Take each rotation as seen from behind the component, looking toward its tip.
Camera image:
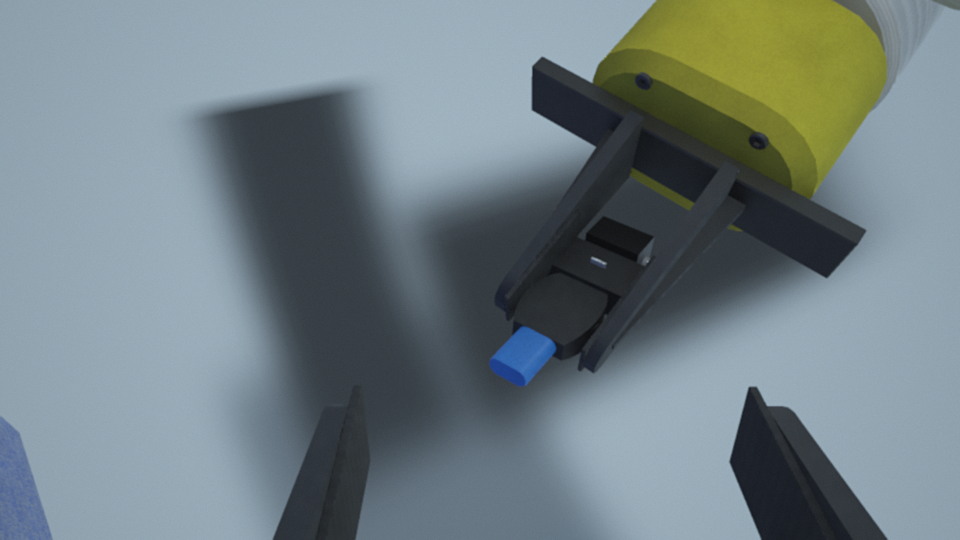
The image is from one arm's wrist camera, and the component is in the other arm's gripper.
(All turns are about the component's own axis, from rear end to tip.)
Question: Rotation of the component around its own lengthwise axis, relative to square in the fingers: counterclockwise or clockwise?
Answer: clockwise
